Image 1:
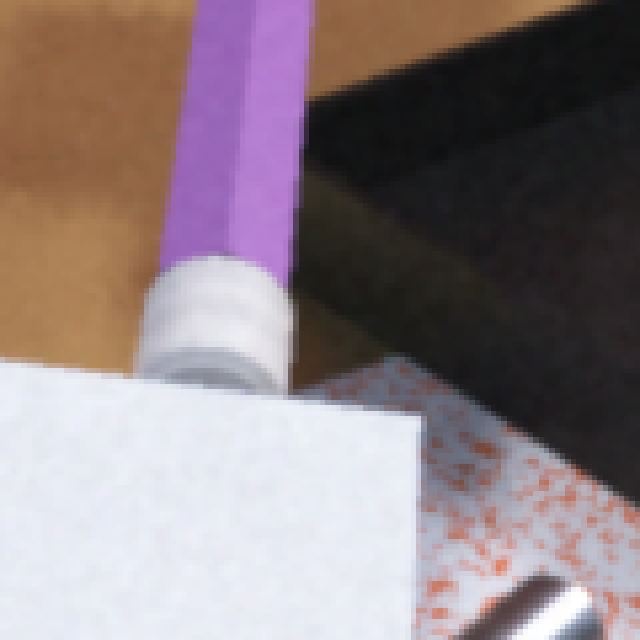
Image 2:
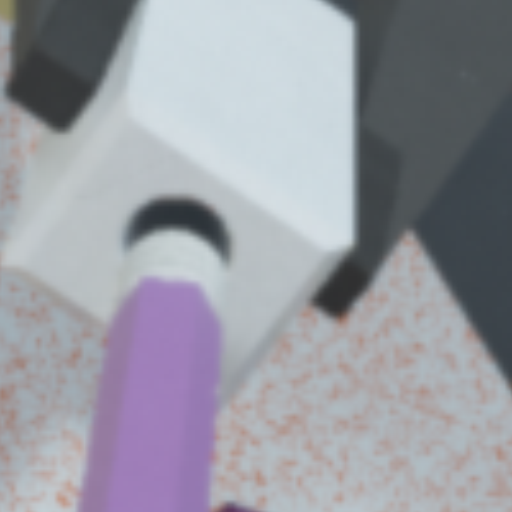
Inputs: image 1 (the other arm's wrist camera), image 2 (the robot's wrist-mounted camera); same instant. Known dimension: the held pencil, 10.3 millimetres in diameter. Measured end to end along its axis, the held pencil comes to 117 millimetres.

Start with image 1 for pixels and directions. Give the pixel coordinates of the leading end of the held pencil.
(206, 415)
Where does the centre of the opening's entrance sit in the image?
(197, 495)
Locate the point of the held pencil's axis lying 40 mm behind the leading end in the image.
(245, 83)
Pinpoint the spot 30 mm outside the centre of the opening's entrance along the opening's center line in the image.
(233, 222)
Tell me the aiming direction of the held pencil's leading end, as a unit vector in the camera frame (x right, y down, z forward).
[-0.06, 0.59, -0.81]
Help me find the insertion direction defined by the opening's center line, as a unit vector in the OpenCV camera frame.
[-0.07, 0.58, -0.81]
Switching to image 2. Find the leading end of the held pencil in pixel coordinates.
(172, 279)
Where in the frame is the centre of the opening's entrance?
(176, 250)
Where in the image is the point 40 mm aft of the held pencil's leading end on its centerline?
(150, 450)
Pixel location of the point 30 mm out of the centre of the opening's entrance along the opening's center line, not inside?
(158, 366)
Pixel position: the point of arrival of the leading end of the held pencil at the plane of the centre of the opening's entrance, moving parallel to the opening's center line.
(177, 250)
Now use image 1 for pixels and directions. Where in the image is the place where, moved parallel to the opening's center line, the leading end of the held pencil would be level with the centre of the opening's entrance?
(196, 494)
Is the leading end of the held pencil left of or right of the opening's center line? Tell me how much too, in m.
Left, 0.0001 m
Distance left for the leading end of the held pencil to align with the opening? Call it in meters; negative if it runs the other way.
-0.0001
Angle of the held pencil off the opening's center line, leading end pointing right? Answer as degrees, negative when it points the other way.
1
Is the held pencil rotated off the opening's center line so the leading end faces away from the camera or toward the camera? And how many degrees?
0°
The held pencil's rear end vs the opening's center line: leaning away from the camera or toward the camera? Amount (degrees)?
0°
